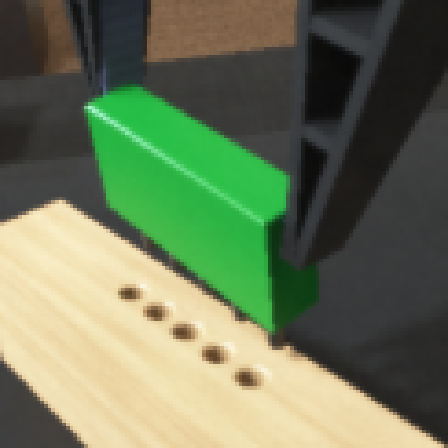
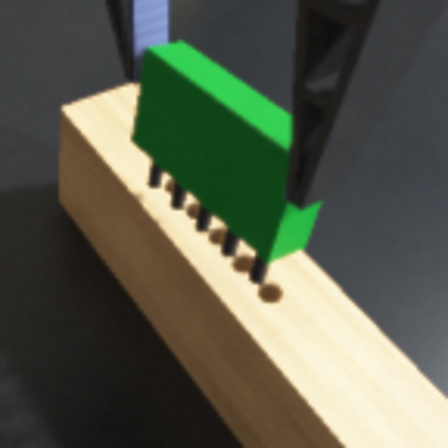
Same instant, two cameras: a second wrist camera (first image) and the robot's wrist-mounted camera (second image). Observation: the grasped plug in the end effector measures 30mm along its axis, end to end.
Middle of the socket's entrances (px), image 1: x=187, y=330
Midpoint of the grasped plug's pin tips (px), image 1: x=210, y=289
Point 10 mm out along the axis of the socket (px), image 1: x=182, y=280
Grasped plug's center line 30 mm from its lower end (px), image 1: x=189, y=145
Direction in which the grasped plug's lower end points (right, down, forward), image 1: [0.16, 0.74, 0.65]
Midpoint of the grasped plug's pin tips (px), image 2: x=201, y=228
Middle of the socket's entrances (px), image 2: x=218, y=235
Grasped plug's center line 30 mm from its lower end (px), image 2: x=234, y=95
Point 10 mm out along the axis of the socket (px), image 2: x=227, y=203
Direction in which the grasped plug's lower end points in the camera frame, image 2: [-0.16, 0.82, 0.55]
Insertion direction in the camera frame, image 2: [-0.12, 0.69, 0.71]
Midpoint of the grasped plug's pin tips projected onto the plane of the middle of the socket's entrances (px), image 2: x=197, y=246
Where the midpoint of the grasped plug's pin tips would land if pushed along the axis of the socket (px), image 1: x=212, y=316

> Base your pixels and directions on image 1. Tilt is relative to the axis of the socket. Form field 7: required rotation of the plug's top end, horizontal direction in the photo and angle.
Right, 2°

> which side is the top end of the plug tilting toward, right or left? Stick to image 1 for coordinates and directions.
left

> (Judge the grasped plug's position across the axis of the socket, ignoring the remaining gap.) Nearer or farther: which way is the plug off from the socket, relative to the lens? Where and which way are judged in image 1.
Farther

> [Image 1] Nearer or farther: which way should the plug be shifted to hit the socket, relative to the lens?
Nearer

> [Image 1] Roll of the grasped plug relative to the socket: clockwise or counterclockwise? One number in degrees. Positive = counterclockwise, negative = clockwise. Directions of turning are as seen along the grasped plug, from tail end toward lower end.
0

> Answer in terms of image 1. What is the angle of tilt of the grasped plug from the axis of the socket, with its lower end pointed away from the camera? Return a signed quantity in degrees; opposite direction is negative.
+12

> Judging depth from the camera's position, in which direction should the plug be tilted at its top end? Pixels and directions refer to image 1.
Away from the camera's position
